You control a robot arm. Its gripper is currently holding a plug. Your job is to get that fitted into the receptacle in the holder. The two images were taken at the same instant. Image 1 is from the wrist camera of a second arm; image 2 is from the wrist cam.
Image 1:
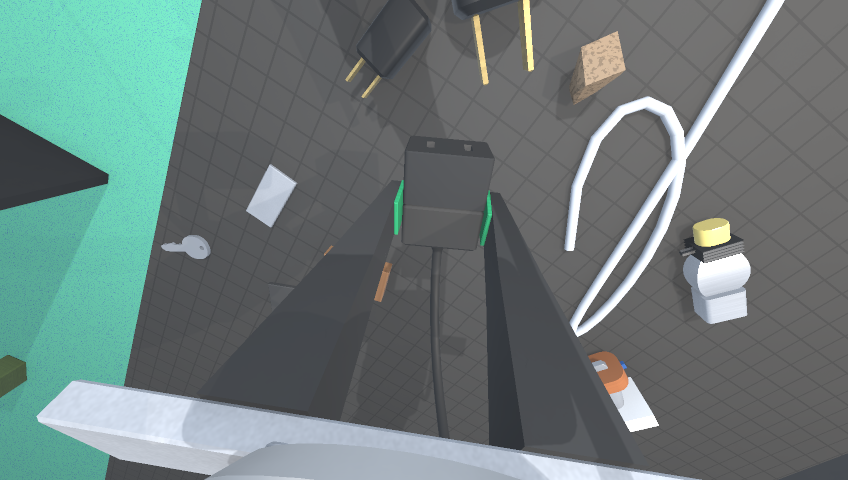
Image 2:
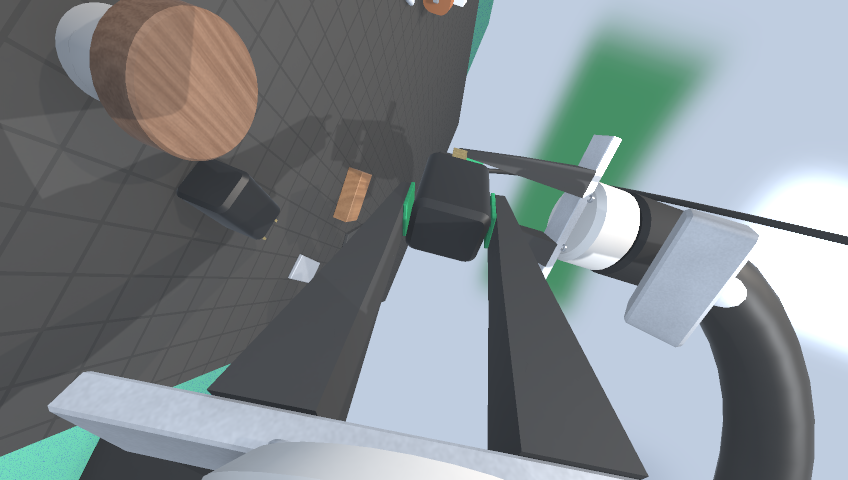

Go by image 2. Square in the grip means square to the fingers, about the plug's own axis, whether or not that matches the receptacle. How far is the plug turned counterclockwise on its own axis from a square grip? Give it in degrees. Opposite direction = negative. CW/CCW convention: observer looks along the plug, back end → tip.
-8.0
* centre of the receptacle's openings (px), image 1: (449,146)
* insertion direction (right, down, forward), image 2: [0.10, -0.34, 0.94]
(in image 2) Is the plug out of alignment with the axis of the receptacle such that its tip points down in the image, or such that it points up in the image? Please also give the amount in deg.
up, 19.7°
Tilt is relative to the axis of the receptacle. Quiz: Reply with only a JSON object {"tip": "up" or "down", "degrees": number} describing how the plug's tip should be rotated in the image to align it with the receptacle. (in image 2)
{"tip": "down", "degrees": 19.7}
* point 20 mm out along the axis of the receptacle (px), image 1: (457,78)
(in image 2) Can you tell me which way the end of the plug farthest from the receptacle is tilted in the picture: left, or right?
Left
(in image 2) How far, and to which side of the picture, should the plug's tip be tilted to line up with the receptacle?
3.4° to the left
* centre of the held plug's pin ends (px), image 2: (456,162)
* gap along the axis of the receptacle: 0.0215 m
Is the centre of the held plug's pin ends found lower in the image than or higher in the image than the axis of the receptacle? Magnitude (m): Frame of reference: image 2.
higher, 0.0135 m
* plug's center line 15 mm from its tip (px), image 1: (499,16)
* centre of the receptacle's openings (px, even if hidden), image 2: (447,184)
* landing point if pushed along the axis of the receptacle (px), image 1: (491,150)
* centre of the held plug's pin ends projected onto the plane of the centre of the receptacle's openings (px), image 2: (456,159)
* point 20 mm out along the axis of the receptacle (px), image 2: (446,190)
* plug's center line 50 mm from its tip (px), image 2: (446,226)
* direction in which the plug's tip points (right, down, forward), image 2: [0.15, -0.63, 0.76]
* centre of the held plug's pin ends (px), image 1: (506,77)
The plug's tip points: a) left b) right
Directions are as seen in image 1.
b
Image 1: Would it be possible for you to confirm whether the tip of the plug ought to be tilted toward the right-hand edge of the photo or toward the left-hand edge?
It ought to be tilted toward the left-hand edge.
